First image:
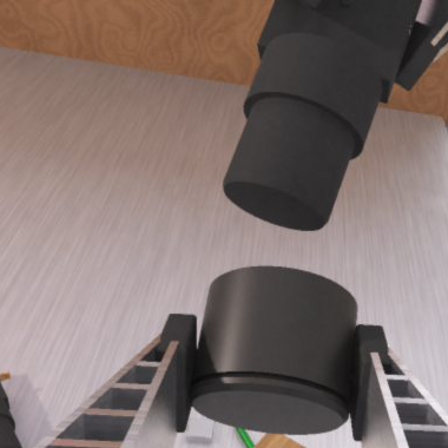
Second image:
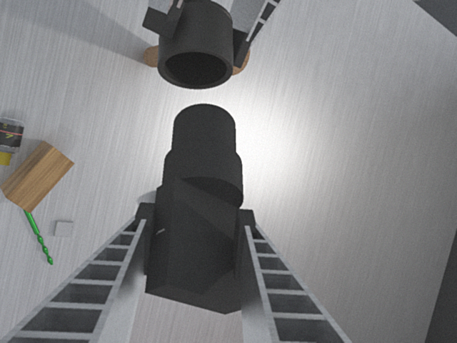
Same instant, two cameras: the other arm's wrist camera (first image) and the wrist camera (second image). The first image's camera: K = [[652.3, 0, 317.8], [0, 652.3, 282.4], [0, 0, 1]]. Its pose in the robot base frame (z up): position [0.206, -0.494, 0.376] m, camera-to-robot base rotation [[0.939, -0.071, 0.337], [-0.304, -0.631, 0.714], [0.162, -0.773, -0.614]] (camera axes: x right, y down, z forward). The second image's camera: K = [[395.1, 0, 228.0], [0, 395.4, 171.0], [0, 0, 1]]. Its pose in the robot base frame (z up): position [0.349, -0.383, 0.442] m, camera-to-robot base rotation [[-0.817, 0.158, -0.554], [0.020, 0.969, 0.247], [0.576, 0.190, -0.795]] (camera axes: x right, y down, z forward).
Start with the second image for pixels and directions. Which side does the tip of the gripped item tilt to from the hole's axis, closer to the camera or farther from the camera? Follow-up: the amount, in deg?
Farther, 18 degrees

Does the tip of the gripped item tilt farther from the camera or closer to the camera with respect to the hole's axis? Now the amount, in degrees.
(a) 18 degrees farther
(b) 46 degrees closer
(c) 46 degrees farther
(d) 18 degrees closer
a

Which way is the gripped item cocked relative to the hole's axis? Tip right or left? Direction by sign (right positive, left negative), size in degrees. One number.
1

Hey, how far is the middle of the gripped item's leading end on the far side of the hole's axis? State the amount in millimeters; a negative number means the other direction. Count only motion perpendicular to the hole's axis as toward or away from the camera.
3.2

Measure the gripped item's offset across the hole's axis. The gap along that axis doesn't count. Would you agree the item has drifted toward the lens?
No
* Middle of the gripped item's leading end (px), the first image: [273, 207]
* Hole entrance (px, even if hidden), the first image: [283, 301]
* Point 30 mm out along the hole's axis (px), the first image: [297, 197]
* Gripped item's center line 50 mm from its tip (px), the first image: [334, 45]
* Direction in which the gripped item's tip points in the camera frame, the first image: [-0.32, 0.92, -0.23]
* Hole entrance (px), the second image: [195, 71]
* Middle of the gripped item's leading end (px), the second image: [204, 124]
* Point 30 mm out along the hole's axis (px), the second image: [194, 130]
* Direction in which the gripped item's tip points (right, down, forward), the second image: [-0.01, -0.82, 0.57]
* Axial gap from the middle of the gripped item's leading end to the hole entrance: 25.7 mm
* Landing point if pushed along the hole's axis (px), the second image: [205, 75]
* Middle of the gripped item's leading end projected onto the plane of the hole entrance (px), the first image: [259, 297]

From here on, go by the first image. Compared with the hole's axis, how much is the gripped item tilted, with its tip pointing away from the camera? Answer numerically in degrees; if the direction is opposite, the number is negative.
14

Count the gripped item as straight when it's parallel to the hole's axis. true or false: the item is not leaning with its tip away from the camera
false
